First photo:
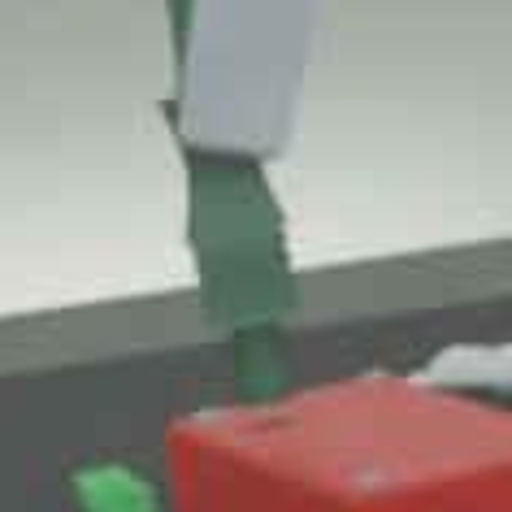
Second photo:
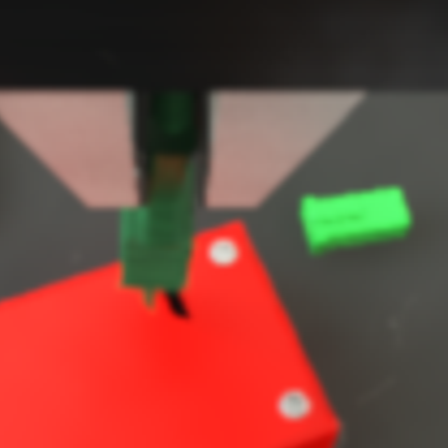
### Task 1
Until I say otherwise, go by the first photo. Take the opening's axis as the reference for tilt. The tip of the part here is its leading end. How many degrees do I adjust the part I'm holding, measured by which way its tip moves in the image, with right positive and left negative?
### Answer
-4°
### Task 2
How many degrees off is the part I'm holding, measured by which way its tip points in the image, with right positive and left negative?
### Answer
4°
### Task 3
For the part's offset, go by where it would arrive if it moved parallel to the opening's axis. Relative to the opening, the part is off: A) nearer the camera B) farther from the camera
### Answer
A
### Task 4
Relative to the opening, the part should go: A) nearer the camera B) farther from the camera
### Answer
B
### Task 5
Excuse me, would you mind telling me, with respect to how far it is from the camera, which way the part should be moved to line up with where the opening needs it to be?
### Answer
Farther from the camera
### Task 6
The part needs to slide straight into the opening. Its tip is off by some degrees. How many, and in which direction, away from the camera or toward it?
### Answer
4 degrees, toward the camera.
